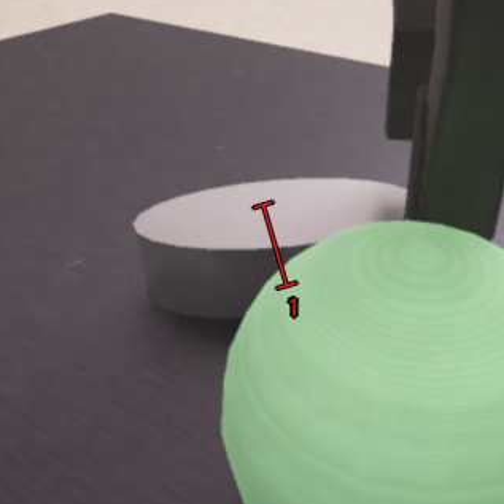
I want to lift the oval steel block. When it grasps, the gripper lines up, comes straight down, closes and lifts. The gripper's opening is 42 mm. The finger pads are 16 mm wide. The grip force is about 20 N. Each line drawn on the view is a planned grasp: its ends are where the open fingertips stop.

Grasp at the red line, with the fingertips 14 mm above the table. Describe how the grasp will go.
It's held firmly, and lifts cleanly.
